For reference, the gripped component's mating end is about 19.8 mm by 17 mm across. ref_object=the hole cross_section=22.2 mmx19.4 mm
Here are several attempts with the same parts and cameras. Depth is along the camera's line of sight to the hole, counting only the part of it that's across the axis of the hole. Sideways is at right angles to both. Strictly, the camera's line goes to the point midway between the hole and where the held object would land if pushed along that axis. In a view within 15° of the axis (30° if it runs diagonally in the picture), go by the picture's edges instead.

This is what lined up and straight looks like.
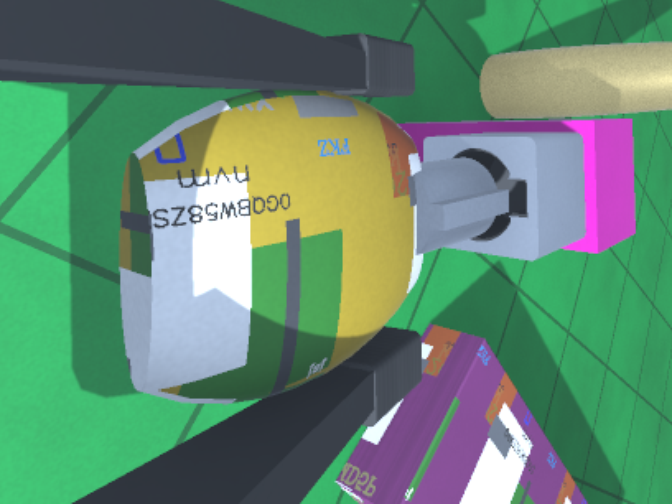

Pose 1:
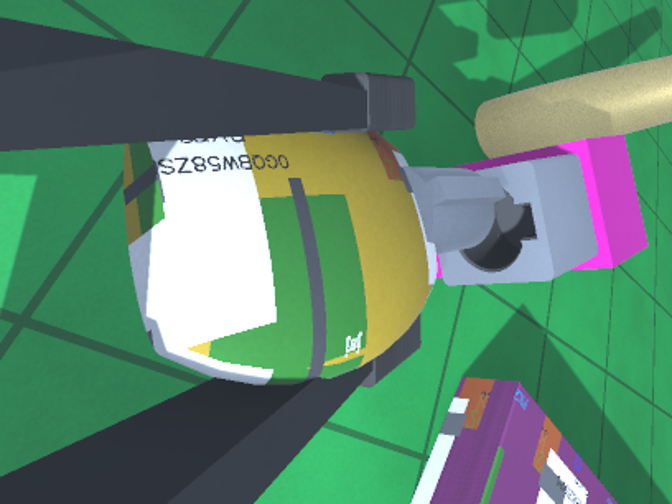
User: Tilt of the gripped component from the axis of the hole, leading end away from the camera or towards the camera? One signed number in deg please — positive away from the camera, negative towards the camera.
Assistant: +5

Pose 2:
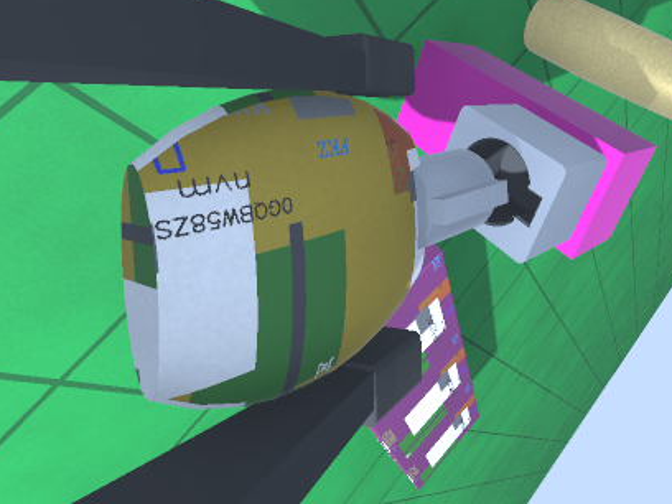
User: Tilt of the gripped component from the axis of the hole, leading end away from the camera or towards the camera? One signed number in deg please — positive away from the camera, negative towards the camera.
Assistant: 0
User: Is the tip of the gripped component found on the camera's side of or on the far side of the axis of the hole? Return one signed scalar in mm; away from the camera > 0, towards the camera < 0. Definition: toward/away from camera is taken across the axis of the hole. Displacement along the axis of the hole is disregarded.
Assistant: -0.1

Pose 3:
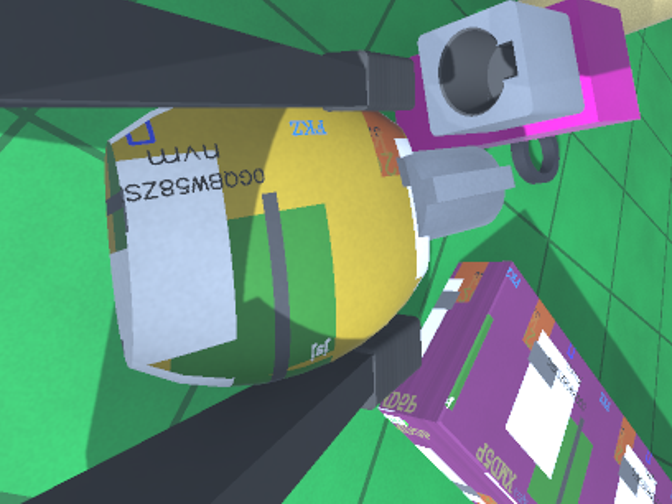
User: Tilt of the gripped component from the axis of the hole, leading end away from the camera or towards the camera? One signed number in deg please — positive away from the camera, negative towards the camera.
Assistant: -4
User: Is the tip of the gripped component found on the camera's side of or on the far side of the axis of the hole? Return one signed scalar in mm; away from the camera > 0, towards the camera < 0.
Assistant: -5.6

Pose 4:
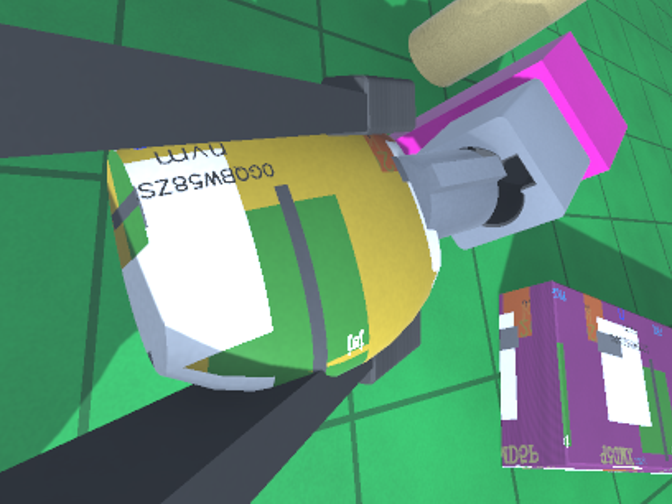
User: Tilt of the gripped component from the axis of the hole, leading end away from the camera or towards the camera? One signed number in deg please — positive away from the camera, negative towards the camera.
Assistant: +10
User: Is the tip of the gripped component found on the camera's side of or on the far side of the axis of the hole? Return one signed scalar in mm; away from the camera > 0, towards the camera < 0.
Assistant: -0.6

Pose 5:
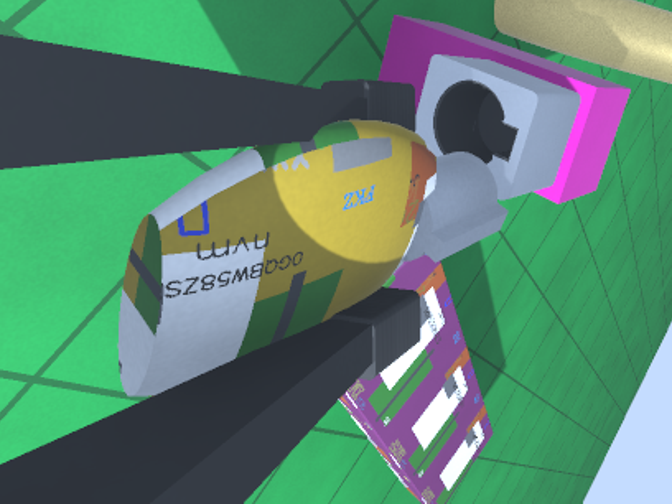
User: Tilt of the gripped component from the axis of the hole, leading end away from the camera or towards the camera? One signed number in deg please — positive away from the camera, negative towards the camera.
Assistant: -2
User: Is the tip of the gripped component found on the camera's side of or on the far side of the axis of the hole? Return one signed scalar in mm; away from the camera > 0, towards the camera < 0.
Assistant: -2.2

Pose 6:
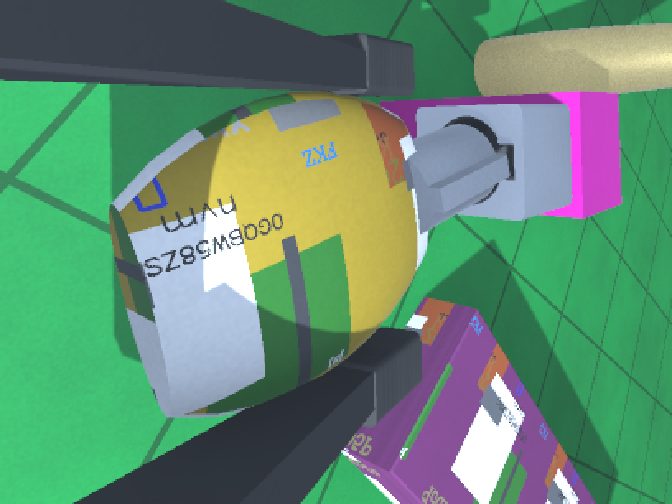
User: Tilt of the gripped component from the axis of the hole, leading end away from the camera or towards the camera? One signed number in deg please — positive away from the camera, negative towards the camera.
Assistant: -3
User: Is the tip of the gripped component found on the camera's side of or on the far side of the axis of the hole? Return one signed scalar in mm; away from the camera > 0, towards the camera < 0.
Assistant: -5.7
